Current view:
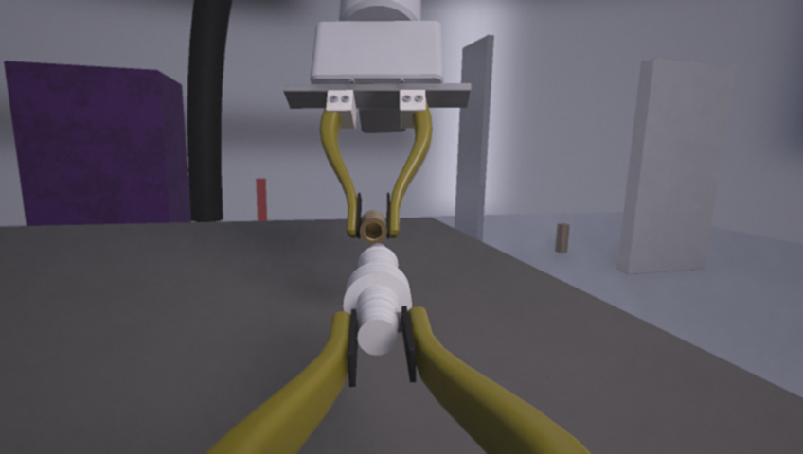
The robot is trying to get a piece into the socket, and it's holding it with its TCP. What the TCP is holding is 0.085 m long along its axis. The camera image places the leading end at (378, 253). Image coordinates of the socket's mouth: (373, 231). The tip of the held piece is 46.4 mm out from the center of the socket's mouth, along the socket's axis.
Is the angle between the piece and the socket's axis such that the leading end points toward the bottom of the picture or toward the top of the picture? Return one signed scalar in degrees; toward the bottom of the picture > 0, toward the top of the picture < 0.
0
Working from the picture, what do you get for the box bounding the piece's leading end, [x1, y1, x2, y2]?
[368, 243, 387, 262]
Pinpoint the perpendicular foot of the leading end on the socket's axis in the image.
(374, 254)
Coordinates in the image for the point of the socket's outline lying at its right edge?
(382, 231)
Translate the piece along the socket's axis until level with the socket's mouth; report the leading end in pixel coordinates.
(376, 229)
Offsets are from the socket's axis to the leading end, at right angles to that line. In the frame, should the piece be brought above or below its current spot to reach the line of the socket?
Below
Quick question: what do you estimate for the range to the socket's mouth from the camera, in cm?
26.0 cm
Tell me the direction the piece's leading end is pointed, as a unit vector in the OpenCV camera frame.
[-0.05, -0.24, 0.97]
